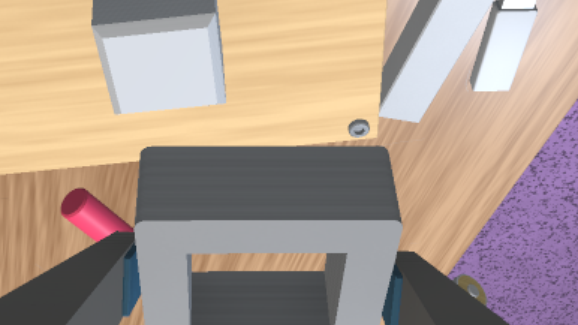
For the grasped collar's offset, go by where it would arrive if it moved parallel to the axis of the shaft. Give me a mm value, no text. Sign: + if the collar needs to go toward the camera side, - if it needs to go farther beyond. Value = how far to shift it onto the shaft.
2.5
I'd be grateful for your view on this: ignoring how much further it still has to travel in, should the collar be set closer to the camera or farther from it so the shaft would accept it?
closer
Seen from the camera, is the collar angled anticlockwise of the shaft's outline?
No
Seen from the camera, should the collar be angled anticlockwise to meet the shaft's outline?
Yes
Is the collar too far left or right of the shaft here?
right
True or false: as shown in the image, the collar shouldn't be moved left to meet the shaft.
False
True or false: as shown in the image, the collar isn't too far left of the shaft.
True
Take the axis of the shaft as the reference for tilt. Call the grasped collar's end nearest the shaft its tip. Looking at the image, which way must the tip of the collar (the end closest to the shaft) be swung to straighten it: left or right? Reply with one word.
left
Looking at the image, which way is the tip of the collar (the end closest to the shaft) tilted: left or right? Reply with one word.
right
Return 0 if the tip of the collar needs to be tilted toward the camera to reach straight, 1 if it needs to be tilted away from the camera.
0
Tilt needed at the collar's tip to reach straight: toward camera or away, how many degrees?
Toward, 3.3°
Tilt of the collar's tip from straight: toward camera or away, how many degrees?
Away, 3.3°
